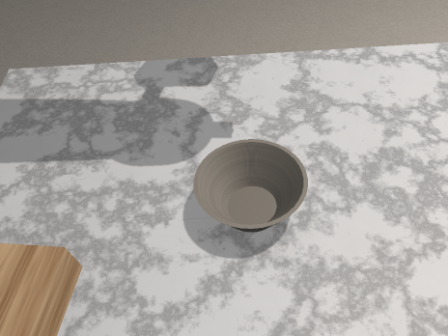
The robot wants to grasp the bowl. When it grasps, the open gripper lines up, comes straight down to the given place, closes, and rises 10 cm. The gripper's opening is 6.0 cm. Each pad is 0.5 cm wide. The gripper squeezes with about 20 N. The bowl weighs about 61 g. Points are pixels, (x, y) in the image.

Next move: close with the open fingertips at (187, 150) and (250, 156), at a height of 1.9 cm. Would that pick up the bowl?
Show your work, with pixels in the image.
Way in: a finger hits the bowl at (249, 141).
Answer: No.
